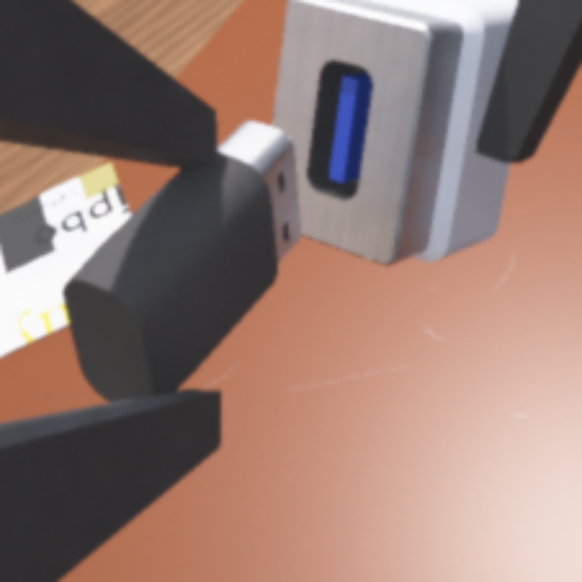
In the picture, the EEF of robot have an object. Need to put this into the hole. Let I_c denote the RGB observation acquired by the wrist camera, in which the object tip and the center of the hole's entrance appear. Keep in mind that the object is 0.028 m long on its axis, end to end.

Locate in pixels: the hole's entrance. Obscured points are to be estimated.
(338, 130)
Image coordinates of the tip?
(272, 182)
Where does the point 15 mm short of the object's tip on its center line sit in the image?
(190, 266)
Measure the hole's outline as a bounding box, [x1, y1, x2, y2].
[306, 60, 372, 200]
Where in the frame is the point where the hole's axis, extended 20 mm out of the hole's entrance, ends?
(225, 157)
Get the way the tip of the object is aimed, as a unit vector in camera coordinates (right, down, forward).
[0.52, -0.57, 0.63]
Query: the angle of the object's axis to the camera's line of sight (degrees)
50°
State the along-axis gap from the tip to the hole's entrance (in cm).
1.21 cm
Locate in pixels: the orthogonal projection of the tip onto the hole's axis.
(273, 145)
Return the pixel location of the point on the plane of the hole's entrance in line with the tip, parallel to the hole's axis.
(337, 165)
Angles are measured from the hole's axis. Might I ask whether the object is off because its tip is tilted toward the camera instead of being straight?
Yes
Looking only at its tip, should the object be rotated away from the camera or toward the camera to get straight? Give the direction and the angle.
Away from the camera, 7°
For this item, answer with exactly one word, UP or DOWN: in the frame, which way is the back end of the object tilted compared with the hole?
DOWN
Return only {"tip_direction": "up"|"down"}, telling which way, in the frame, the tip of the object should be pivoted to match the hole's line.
{"tip_direction": "down"}
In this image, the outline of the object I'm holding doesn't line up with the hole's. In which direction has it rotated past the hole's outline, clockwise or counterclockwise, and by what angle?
Clockwise, 3°.
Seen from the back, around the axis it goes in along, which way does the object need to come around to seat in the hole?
Counterclockwise
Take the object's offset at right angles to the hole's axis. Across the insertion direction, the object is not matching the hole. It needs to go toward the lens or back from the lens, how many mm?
Toward the lens, 1.3 mm.
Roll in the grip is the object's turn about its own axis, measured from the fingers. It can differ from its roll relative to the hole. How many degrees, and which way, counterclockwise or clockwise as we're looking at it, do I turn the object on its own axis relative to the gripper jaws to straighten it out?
24 degrees counterclockwise
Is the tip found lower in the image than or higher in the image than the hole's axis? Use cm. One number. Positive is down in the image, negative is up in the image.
0.37
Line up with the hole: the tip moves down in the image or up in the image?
Up
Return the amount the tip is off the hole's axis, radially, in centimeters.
0.39 cm
